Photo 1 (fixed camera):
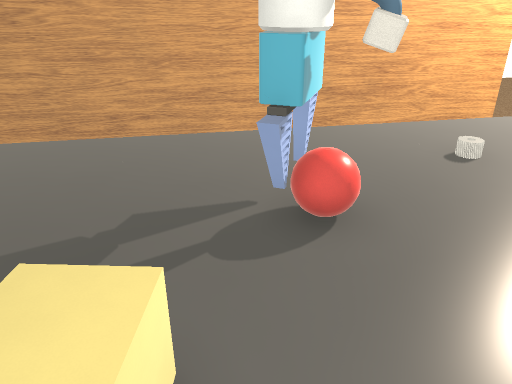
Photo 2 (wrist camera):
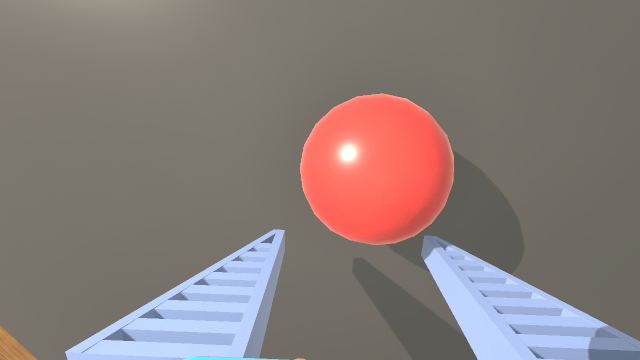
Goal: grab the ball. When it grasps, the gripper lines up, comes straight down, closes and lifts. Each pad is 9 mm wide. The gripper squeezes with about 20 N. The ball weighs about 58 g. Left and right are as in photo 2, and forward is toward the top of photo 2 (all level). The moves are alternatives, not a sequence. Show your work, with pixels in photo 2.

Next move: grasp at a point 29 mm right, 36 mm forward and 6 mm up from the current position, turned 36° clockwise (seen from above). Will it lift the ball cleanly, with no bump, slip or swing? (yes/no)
Open fingertips: (379, 110) and (495, 208)
Their height above the table: 37 mm
Way in: a finger hits the ball at (376, 125).
Answer: no

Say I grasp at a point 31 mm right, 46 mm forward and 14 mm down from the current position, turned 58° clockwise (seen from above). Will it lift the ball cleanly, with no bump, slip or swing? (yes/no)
Open fingertips: (397, 63) and (454, 185)
Their height above the table: 16 mm
Way in: clear.
The fingers overlap it by 28 mm from their tips.
They meet a corner or a slope.
That's too steep for friction to hold.
Answer: no
